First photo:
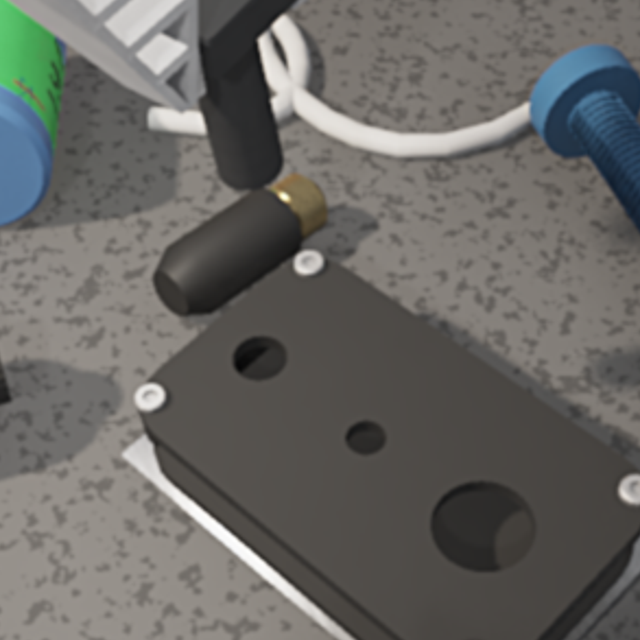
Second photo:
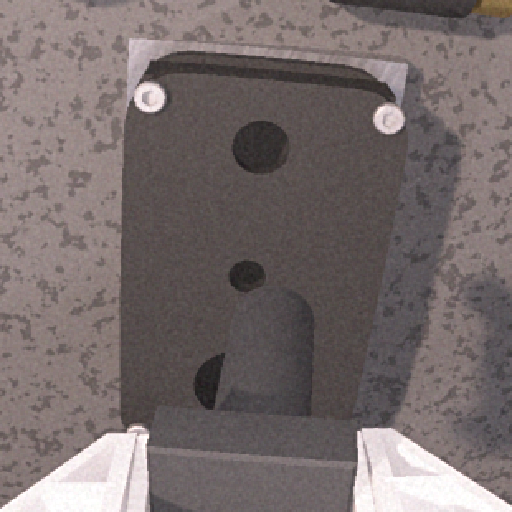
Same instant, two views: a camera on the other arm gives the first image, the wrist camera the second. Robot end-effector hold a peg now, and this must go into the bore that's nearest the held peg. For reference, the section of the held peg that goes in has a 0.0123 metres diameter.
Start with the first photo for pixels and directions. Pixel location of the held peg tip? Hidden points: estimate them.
(250, 164)
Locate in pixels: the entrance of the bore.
(259, 358)
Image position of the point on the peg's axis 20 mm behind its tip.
(230, 83)
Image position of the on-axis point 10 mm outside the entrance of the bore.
(255, 330)
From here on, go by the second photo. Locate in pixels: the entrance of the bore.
(261, 147)
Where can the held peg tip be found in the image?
(273, 321)
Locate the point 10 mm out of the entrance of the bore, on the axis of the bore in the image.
(262, 164)
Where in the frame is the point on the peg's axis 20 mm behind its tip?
(263, 402)
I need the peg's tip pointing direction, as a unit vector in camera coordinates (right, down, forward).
[0.11, -0.53, 0.84]
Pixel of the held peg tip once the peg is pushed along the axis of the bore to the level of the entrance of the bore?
(261, 169)
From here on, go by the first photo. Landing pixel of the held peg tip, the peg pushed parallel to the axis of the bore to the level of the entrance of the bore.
(277, 367)
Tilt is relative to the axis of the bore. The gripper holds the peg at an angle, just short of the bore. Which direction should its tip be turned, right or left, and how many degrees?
Left, 5 degrees
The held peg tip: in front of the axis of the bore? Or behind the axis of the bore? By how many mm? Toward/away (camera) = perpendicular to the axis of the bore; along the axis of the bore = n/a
in front, 3 mm
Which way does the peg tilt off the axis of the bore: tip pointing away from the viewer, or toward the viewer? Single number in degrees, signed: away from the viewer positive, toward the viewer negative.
4
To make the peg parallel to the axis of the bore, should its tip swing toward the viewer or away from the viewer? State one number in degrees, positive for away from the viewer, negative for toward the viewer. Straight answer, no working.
-4
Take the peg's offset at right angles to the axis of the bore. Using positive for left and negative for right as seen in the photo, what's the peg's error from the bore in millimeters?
-4 mm
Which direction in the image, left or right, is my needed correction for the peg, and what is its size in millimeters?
Left, 4 mm
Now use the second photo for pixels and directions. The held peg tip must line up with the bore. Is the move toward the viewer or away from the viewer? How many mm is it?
toward, 5 mm
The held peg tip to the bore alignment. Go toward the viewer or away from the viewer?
toward
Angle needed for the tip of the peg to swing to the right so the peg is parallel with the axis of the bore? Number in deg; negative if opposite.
-6
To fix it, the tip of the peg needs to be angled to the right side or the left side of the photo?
It needs to be angled to the left side.
